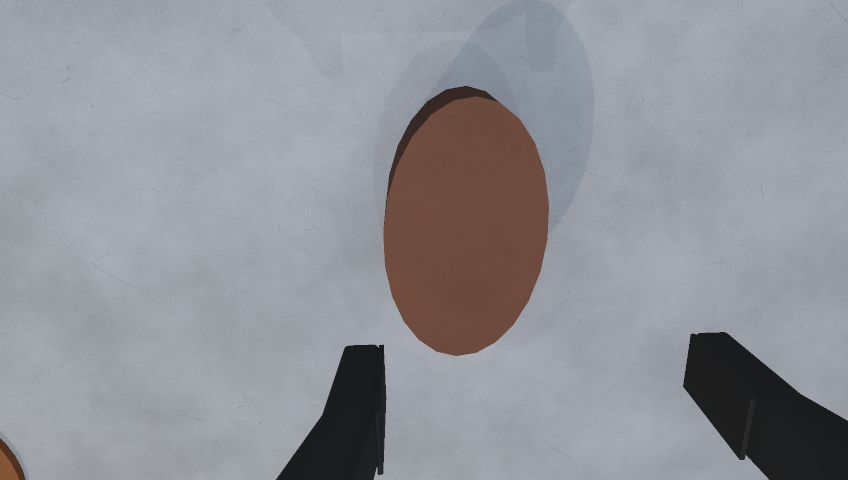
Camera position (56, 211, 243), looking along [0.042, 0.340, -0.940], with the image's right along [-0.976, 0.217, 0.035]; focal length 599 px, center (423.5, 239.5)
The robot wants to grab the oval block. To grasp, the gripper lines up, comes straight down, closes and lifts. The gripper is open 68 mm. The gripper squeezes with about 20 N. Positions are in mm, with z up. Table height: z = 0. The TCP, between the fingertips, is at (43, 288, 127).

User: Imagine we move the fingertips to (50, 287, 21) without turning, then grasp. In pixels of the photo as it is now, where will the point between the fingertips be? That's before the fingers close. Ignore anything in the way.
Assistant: (460, 222)

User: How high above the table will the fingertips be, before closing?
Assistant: 21 mm

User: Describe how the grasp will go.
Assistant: It's held firmly, and lifts cleanly.
